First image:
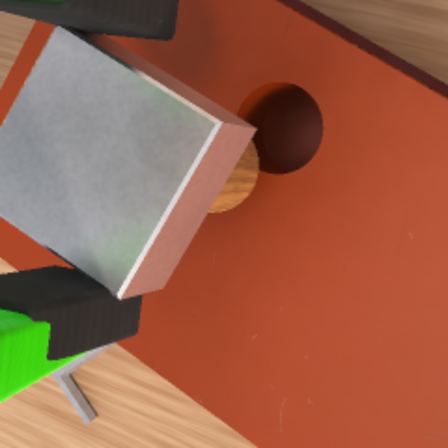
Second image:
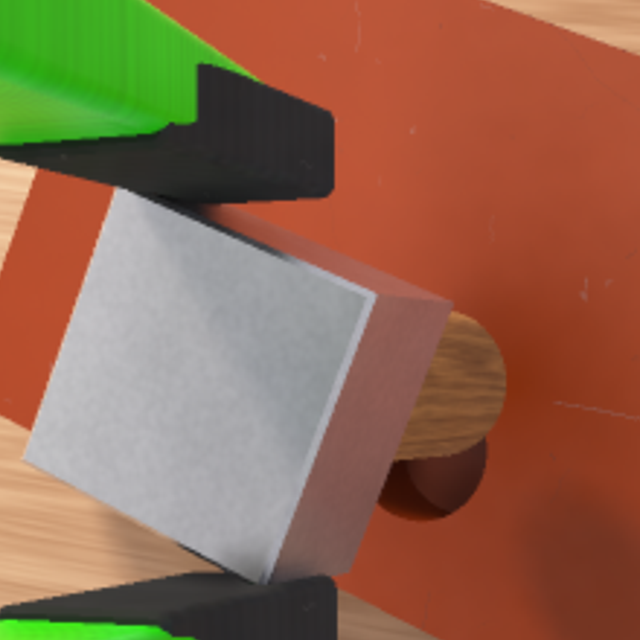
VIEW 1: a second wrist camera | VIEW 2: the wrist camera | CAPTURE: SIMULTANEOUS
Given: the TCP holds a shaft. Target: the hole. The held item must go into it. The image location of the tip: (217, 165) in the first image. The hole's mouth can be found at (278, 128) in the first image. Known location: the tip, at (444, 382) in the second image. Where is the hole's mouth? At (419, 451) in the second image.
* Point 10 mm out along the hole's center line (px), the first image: (260, 125)
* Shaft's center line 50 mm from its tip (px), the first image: (99, 159)
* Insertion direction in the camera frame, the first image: [0.37, 0.00, 0.93]
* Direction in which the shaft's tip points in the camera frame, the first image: [0.32, 0.01, 0.95]
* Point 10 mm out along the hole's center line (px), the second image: (388, 452)
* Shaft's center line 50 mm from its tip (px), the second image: (211, 382)
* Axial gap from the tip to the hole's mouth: 10 mm
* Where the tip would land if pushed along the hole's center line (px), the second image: (475, 384)
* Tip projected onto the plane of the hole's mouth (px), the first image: (237, 166)
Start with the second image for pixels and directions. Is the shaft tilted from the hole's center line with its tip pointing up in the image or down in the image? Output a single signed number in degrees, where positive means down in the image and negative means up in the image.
-1
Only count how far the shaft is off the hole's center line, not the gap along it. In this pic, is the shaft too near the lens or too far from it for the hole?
Too near
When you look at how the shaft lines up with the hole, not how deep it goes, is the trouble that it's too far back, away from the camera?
No
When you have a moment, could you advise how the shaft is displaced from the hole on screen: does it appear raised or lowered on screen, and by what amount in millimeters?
Raised, 8 mm
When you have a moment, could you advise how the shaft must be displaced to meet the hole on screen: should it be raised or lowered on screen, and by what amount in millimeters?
Lowered, 8 mm
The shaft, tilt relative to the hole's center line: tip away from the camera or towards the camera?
Towards
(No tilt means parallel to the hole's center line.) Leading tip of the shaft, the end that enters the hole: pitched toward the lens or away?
Toward the lens
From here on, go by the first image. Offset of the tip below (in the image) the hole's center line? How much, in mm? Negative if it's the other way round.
7
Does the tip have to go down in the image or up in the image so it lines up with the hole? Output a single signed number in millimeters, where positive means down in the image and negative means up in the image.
-7
